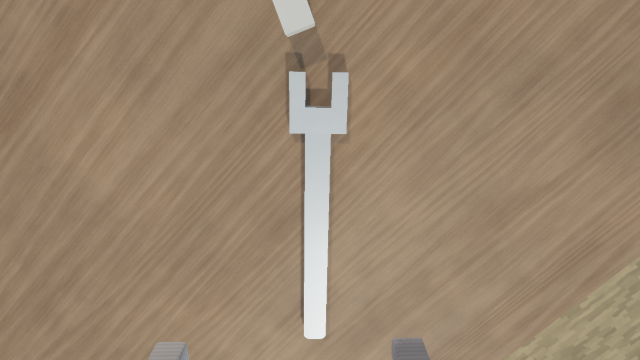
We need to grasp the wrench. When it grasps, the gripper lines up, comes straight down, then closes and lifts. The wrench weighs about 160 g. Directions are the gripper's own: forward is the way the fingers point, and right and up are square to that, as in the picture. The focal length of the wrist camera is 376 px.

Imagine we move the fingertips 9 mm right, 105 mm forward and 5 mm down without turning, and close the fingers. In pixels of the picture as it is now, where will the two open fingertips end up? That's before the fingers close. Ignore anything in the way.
(261, 225) and (371, 223)

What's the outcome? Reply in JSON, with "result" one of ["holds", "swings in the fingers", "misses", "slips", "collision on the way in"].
{"result": "holds"}

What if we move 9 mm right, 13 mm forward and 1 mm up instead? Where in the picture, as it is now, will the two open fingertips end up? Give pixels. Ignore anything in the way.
(224, 320) and (408, 317)

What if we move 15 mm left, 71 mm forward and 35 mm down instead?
(210, 304) and (334, 302)

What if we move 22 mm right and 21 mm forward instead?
(266, 307) and (440, 304)
